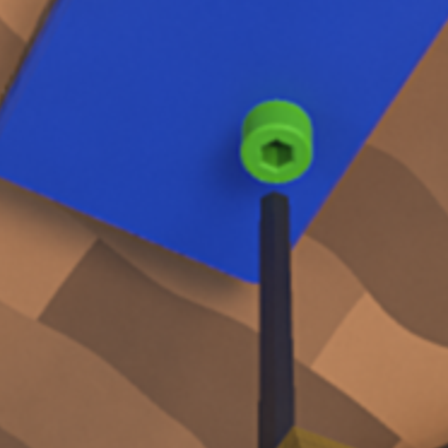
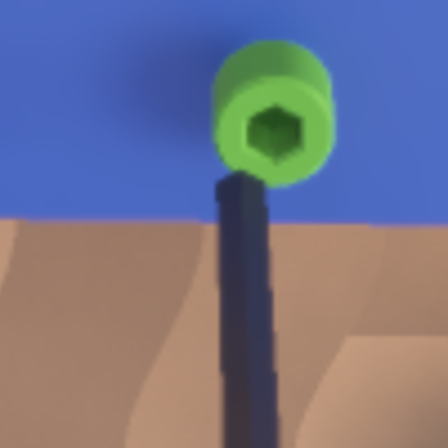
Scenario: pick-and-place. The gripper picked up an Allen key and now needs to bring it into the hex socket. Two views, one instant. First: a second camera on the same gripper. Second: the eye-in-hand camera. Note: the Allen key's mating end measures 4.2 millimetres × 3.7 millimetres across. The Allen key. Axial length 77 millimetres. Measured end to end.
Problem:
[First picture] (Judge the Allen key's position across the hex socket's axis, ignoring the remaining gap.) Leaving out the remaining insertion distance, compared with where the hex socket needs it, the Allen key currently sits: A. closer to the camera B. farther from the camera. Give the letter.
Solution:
B
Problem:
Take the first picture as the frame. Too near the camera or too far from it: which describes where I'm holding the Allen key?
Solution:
Too far from it.
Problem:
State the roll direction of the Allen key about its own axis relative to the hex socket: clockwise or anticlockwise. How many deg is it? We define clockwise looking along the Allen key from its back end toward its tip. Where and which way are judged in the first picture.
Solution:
2° anticlockwise
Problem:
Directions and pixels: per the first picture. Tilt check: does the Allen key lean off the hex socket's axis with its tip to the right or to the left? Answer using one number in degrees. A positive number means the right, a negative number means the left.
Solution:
-1
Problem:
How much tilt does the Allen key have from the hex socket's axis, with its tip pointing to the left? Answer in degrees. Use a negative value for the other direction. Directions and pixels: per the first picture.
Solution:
+1
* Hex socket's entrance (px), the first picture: (276, 155)
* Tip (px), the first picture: (274, 203)
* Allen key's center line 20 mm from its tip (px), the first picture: (275, 306)
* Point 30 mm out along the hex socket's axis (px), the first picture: (274, 308)
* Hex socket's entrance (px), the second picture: (273, 134)
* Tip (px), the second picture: (241, 192)
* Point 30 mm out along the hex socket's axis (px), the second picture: (283, 358)
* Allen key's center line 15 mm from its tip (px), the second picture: (245, 305)
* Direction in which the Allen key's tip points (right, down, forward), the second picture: [-0.02, -0.69, 0.72]
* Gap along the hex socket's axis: 6.5 mm
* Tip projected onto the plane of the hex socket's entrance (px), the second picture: (240, 148)
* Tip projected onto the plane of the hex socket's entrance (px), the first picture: (275, 173)
